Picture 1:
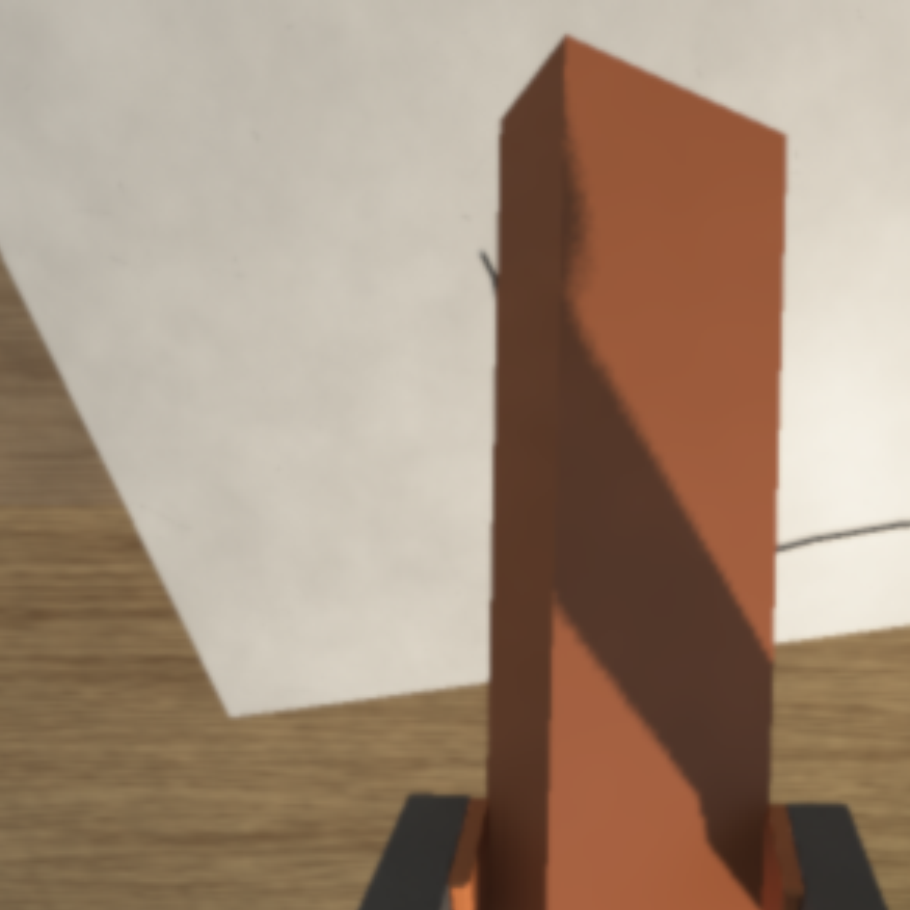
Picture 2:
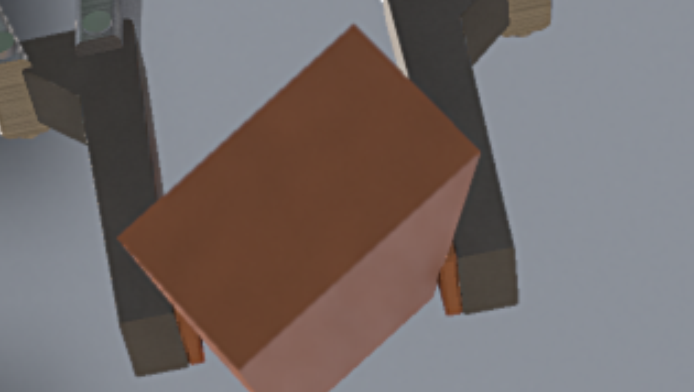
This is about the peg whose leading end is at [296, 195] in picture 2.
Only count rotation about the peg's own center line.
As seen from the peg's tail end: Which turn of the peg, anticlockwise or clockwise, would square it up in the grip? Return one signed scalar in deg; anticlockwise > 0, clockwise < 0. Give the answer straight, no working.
31
